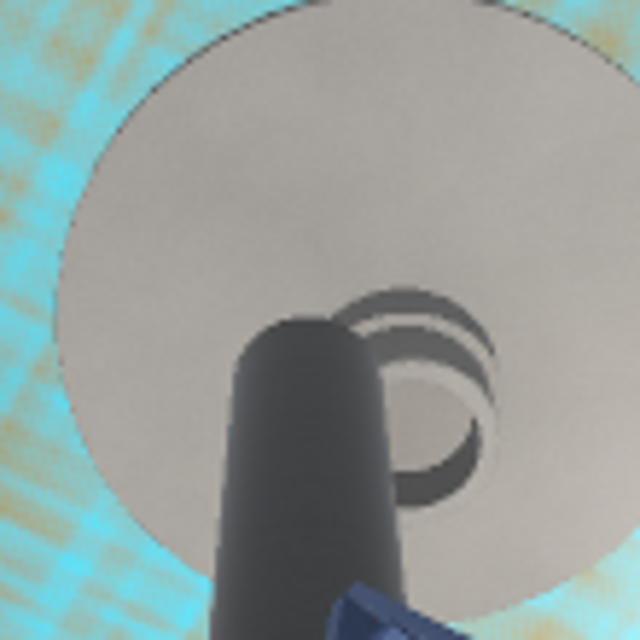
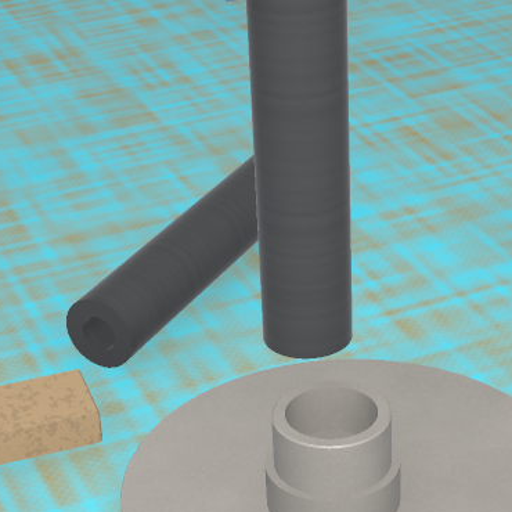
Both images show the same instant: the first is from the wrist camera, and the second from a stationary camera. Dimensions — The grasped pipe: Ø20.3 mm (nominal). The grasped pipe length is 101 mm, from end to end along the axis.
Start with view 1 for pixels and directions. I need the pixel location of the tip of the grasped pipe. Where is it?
x=307, y=386
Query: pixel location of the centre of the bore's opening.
x=410, y=444
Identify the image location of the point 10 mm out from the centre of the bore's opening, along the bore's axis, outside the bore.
x=414, y=475
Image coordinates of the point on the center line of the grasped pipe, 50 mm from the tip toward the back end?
x=308, y=569
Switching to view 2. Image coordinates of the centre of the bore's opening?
x=331, y=412
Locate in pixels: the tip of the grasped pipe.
x=307, y=335
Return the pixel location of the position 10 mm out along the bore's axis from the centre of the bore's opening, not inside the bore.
x=330, y=374
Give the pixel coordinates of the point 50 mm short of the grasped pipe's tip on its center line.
x=300, y=131
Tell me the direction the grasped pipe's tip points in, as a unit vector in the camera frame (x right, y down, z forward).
[0.03, 0.84, 0.54]
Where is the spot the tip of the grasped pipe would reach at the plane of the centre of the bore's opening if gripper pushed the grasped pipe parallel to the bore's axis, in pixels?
x=308, y=367
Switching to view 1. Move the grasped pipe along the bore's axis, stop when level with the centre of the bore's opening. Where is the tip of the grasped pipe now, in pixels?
x=307, y=362
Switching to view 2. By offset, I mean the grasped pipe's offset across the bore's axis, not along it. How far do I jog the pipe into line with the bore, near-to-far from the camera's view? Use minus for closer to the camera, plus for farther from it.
-18.8 mm
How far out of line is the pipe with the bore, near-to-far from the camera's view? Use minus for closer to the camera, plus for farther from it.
+18.8 mm
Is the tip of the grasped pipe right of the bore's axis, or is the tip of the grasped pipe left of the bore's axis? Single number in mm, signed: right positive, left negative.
-4.7
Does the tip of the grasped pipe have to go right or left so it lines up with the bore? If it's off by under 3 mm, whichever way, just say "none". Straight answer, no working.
Right
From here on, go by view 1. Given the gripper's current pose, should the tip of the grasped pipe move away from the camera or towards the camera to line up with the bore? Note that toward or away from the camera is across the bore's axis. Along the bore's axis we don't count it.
Away
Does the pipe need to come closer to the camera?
No.
